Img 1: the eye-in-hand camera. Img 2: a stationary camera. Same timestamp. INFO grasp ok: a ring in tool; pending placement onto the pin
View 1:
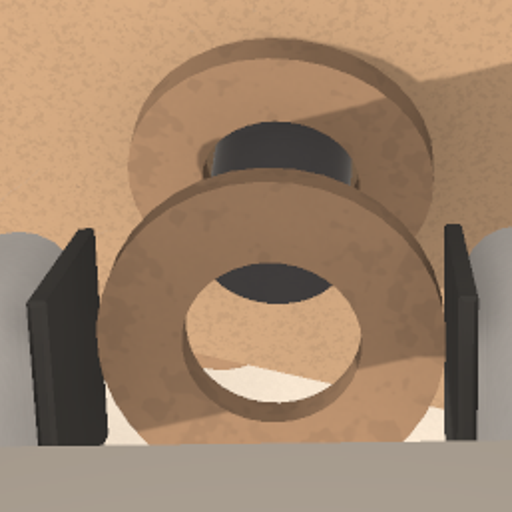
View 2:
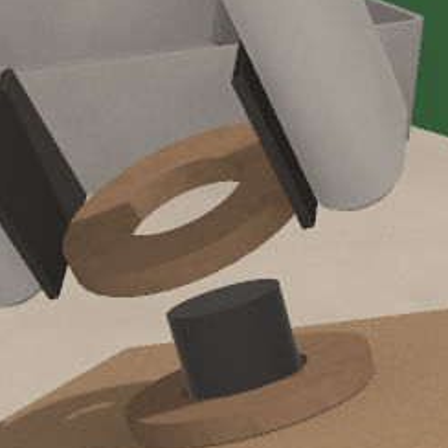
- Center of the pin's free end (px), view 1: (273,252)
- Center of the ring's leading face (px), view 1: (274,326)
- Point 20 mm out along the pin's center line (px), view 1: (259,387)
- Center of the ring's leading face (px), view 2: (191,219)
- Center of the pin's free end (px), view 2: (222,298)
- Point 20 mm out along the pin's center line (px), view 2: (183,161)
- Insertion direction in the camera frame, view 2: [0.31, 0.91, 0.28]
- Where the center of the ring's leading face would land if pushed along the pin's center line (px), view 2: (214,301)
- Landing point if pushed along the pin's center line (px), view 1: (282,247)
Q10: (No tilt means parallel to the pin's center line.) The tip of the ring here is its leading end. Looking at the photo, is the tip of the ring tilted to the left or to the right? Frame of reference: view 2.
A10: To the right.
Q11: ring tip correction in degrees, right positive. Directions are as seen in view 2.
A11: -8
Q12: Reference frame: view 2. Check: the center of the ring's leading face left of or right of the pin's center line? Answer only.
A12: Left
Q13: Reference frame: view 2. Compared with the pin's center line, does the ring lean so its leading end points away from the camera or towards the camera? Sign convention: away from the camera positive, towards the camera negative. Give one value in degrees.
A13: 17
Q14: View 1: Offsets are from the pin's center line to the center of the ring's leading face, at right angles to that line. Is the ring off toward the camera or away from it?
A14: toward
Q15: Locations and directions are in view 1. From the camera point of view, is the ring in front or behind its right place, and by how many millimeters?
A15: In front, 0.8 mm
